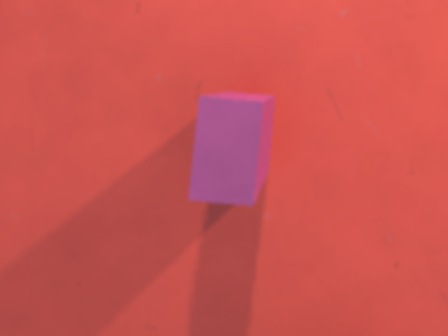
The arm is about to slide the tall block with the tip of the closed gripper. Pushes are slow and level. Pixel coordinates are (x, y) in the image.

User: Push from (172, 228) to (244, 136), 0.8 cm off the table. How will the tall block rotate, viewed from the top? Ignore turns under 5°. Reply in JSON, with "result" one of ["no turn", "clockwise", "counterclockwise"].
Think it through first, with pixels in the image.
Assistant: In the image, it goes mostly up.
The center of mass is at (238, 139). Projected to the push's height, it's at (247, 132).
The push's line passes through the center of mass.
Pushing up, through the center of mass, slides it with almost no turn.
Answer: {"result": "no turn"}
